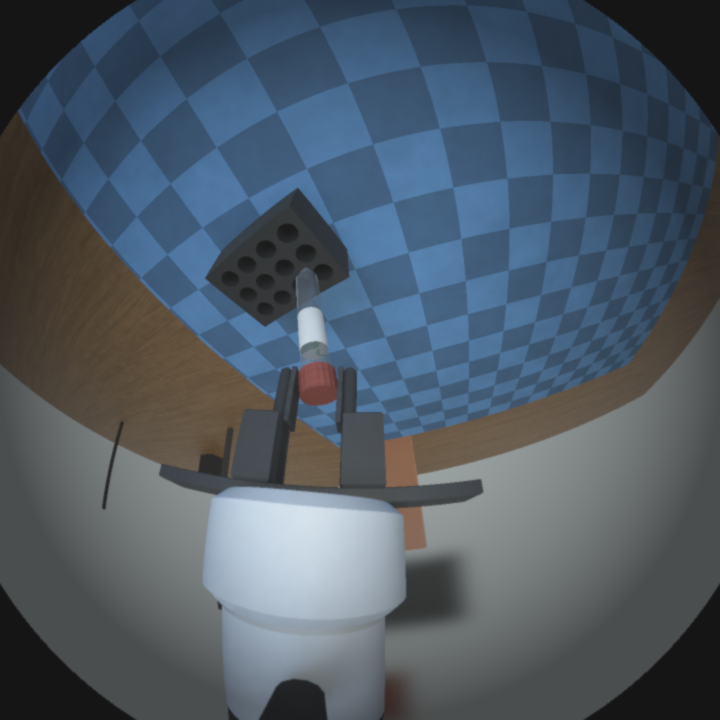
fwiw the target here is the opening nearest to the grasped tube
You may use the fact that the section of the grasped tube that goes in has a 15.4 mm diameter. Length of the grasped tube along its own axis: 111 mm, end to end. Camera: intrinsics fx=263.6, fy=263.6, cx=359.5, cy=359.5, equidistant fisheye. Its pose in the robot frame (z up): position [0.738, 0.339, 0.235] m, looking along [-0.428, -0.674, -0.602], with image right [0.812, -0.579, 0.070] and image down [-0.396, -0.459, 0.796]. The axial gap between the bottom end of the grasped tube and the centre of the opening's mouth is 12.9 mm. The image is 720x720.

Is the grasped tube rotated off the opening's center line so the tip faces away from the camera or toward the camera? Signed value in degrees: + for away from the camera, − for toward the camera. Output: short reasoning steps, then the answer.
Tip at [305, 269]
50 mm back along its center line: [309, 311]
If it were straight, that would be at [299, 313]
The difference has a component of 2.4 px toward the camera
At about 1.18 px/mm, that's 2.4 / 1.18 = 2.0 mm
Its back end leans asin(2.0 / 50) = 2° that way, so its tip points away from the camera
=> 2
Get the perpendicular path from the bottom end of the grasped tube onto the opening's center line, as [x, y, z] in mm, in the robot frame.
[3.8, 5.7, 0.0]
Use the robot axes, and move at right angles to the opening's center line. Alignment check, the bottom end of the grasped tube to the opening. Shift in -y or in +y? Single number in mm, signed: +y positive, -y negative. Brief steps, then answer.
Move right ≈ -2.0 mm, along [0.63, -0.78, 0.00]
Move away from the camera ≈ -6.5 mm, along [-0.78, -0.63, 0.00]
y: -2.0 × -0.78 + -6.5 × -0.63 = 5.7 mm
=> 5.7
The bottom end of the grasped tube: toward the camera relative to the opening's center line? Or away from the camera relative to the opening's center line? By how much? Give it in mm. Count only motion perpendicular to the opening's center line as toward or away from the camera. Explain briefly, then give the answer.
Tip at [305, 269], opening at [305, 253]
Gap along the axis ≈ 12.9 mm
Pushed straight in, it lands at [307, 260]
Its miss has a component of 6.9 px away from the camera
Scale that way ≈ 1.06 px/mm
Offset = 6.9 / 1.06 = 6.5 mm
=> Away, 6.5 mm
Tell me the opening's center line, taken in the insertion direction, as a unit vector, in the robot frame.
[0.00, 0.00, -1.00]
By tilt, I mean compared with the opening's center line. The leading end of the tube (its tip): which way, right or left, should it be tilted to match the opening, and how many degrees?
Right, 7°
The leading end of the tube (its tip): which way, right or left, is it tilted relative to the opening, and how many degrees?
Left, 7°
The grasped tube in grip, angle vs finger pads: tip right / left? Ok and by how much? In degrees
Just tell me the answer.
Left, 11°
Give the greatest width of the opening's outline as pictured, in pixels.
21 px
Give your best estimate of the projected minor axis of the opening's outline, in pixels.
18 px
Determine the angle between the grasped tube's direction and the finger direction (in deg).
12°
